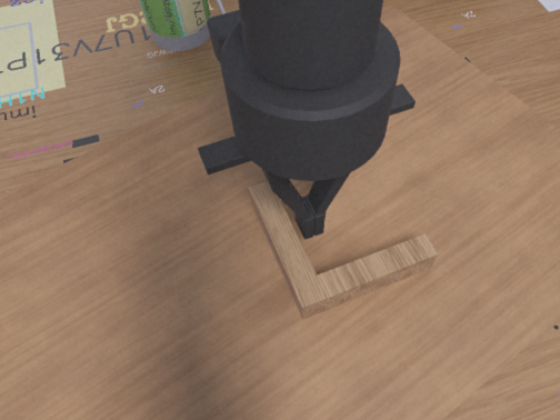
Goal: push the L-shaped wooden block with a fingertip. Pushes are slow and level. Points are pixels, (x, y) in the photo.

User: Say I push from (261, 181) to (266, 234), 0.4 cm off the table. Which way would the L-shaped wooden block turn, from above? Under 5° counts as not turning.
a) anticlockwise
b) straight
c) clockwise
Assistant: a
